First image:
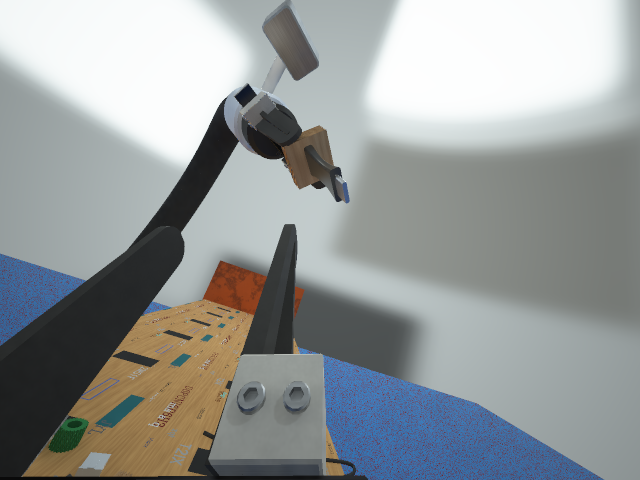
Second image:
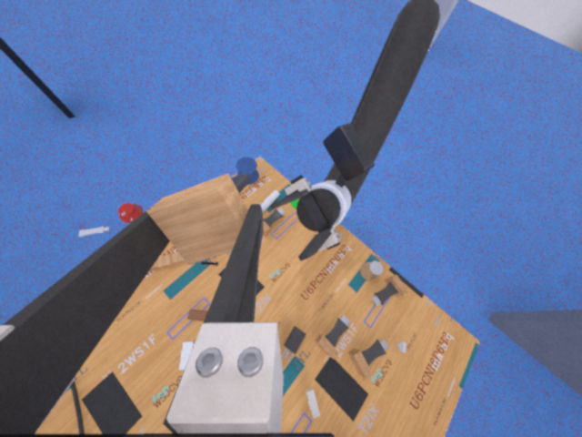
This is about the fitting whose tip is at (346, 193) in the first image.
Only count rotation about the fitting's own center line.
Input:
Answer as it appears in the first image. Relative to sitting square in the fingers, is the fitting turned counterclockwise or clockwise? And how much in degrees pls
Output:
19.1° clockwise
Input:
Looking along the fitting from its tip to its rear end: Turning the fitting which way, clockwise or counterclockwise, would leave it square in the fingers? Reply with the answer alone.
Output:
Counterclockwise
